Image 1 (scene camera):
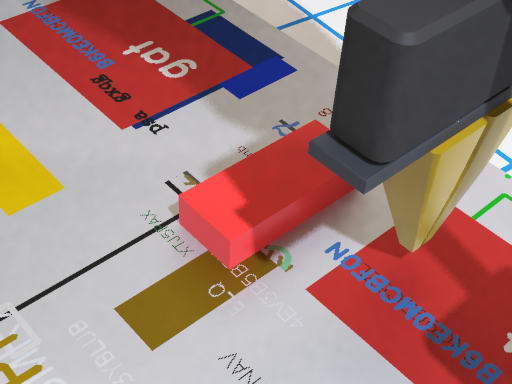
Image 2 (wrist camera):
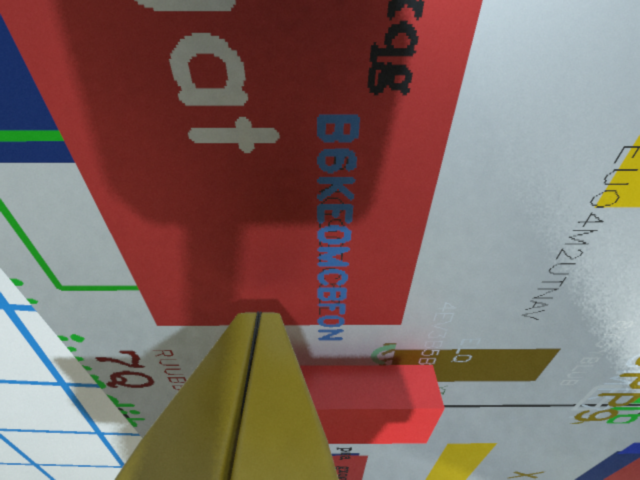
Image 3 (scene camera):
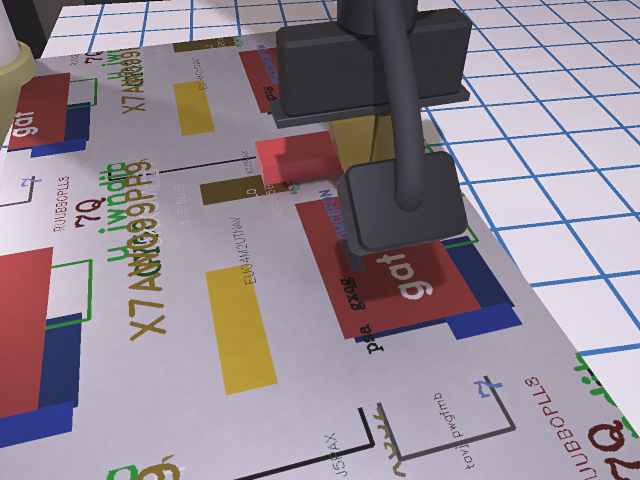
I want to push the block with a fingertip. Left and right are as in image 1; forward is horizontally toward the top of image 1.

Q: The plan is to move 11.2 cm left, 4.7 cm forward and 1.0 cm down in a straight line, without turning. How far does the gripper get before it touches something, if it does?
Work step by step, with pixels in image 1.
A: Path of the gripper's tip: (414, 242) to (157, 173)
Height above the table: 0.9 cm to -0.1 cm
After 4.3 cm, a finger hits the block at (295, 199).
Answer: About 4.3 cm
